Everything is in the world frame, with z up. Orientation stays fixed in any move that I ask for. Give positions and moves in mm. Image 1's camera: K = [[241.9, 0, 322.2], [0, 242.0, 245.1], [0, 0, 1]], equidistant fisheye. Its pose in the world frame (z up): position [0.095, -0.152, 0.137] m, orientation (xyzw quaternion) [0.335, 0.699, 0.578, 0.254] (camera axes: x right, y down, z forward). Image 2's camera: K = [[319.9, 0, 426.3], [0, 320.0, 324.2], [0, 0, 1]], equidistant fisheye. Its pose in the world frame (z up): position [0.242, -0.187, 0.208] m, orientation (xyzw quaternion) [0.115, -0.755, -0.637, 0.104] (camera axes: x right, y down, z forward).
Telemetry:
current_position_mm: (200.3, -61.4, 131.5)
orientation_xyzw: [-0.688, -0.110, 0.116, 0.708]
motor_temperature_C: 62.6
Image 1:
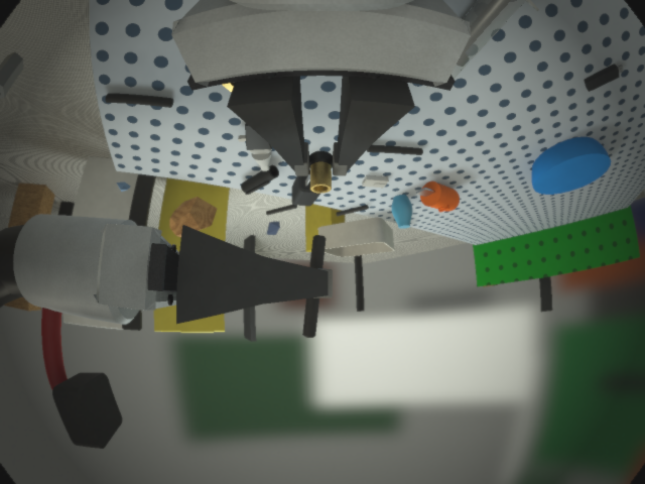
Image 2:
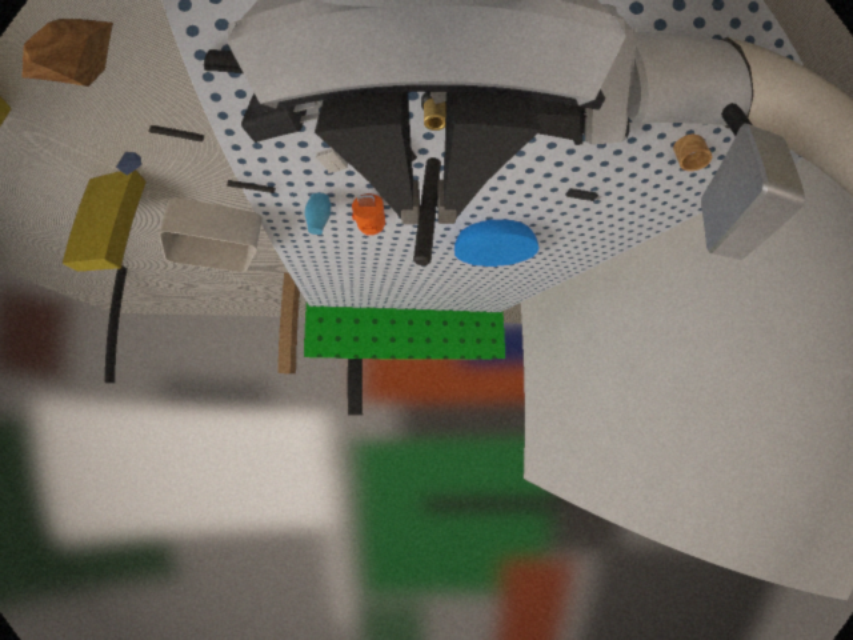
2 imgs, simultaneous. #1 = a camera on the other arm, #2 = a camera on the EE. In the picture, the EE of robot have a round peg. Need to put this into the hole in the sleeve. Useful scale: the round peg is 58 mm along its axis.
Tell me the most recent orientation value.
[-0.688, -0.110, 0.116, 0.708]
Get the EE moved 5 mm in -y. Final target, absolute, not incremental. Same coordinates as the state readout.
(200.3, -66.4, 131.5)
